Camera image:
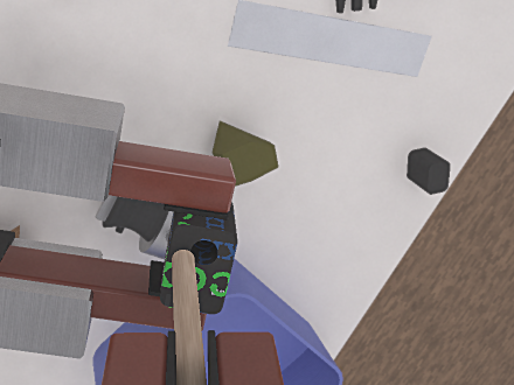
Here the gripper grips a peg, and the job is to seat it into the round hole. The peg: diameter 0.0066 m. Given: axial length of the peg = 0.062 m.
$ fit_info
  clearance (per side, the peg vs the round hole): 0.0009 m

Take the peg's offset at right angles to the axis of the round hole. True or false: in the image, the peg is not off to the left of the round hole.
False
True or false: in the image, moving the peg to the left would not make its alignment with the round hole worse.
False
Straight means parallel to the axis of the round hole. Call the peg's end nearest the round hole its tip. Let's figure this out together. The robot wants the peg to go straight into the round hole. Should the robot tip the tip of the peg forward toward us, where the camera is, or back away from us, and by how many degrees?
Back away from us, 3 degrees.
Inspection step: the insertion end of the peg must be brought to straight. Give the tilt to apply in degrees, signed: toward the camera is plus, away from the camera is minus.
-3°
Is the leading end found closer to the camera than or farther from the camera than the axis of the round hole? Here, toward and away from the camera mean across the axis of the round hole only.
Closer
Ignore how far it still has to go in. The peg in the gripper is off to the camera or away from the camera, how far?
To the camera, 1 mm.
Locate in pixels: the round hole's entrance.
[204, 252]
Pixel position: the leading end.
[182, 257]
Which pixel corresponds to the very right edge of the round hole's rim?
[218, 253]
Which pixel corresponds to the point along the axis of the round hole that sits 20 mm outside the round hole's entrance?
[204, 289]
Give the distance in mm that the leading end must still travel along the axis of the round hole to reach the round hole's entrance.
6 mm
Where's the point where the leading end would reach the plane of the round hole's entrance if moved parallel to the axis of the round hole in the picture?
[183, 248]
